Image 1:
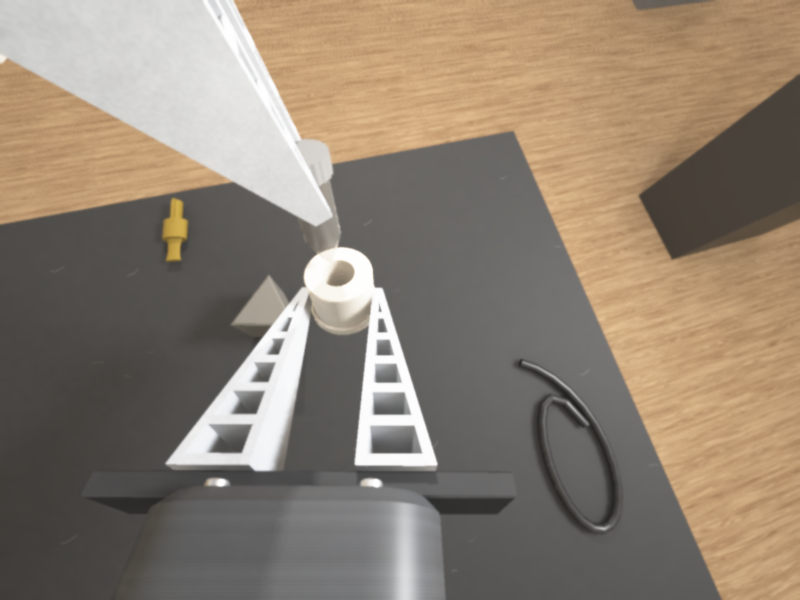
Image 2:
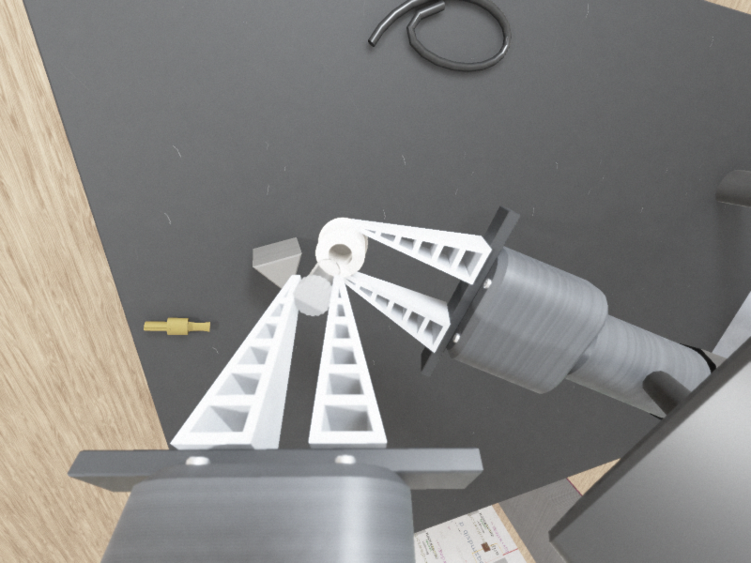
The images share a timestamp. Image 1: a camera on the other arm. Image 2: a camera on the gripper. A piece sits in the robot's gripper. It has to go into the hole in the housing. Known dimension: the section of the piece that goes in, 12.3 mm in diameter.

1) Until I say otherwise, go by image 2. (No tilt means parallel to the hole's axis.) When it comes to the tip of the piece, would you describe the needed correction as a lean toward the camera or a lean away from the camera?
Away
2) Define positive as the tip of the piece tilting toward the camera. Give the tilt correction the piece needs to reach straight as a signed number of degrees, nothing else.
-2.0
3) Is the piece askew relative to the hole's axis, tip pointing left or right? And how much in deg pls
Right, 5.6 degrees
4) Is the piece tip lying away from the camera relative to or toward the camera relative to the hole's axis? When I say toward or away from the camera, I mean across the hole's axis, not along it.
Away
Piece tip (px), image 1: (328, 259)
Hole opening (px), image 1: (338, 272)
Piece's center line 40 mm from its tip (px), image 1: (301, 154)
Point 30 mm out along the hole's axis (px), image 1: (324, 211)
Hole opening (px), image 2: (340, 255)
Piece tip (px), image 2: (332, 262)
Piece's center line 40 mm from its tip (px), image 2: (311, 298)
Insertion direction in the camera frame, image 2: [-0.02, -0.42, 0.91]
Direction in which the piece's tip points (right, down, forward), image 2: [0.08, -0.42, 0.90]
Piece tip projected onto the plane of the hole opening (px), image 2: (333, 258)
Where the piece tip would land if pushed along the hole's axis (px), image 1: (331, 267)
